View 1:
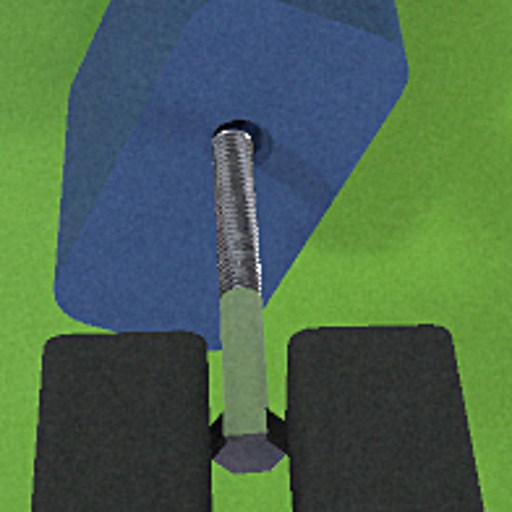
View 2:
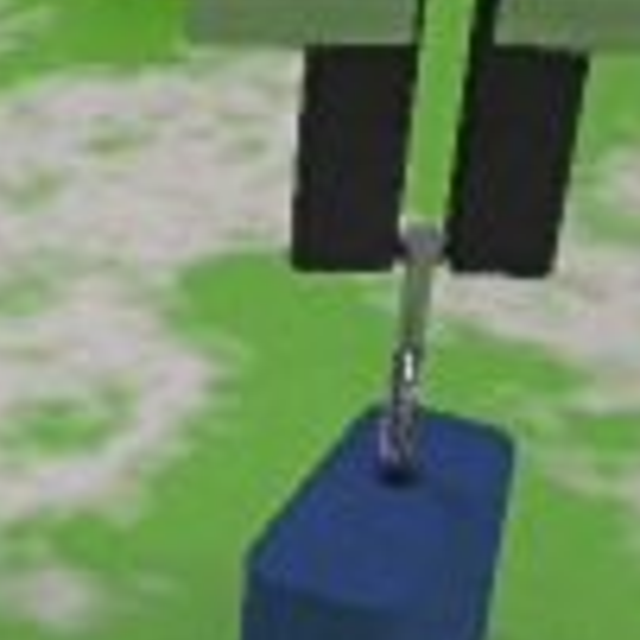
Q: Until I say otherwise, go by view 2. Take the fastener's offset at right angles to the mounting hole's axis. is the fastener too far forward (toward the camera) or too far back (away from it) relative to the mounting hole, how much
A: too far back, 1.6 mm
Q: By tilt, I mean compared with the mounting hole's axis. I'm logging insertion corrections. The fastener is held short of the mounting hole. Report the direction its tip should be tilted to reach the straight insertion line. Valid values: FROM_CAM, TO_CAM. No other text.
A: TO_CAM
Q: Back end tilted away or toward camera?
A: toward
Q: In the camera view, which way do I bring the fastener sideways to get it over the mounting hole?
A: To the right
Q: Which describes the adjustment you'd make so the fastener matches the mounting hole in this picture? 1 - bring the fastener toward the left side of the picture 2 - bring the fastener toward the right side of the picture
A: 2
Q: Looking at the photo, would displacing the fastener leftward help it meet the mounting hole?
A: No
